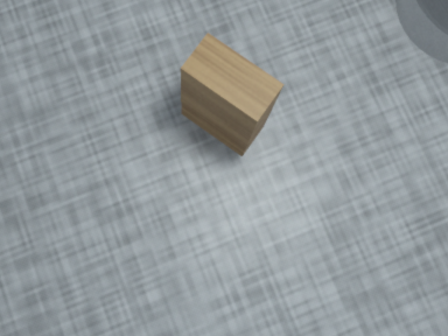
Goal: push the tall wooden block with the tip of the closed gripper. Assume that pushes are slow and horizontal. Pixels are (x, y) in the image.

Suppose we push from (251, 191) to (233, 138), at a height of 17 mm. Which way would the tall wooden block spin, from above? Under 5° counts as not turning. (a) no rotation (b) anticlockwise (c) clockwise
b
